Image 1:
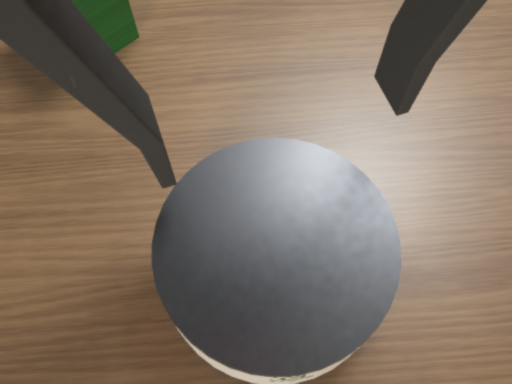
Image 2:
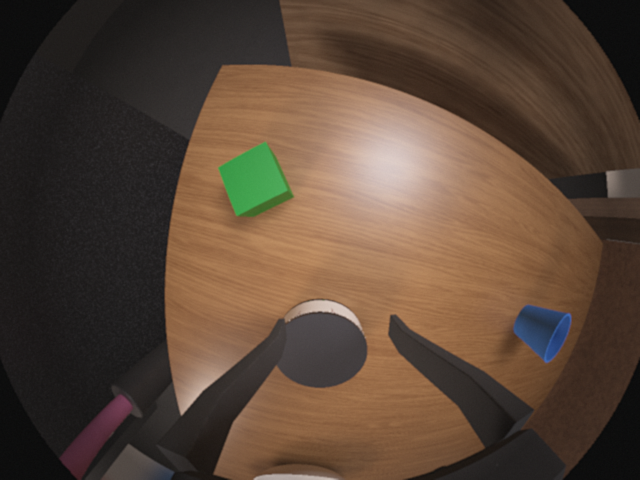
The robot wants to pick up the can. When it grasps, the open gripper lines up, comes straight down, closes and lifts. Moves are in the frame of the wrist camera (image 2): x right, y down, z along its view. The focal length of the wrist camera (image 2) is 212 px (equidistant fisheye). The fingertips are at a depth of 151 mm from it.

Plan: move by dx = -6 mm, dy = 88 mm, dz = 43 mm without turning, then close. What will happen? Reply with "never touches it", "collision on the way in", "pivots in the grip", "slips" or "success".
never touches it
